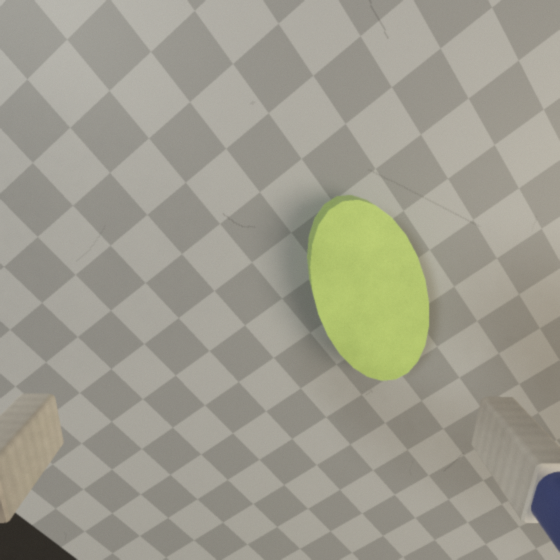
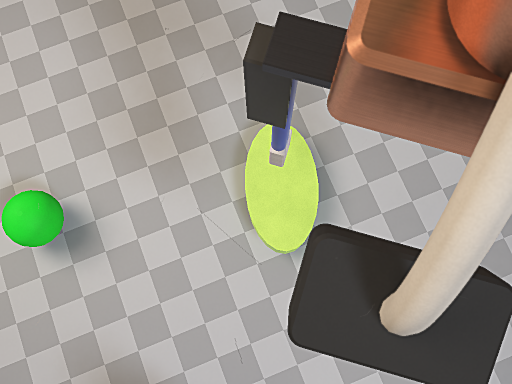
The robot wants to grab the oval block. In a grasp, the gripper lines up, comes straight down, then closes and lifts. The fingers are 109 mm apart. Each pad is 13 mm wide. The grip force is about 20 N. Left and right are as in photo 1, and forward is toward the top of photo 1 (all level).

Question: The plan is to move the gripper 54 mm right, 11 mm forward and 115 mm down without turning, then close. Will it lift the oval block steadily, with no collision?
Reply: No

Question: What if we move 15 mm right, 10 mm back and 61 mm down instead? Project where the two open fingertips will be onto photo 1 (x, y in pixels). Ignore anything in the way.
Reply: [174, 342] and [436, 345]
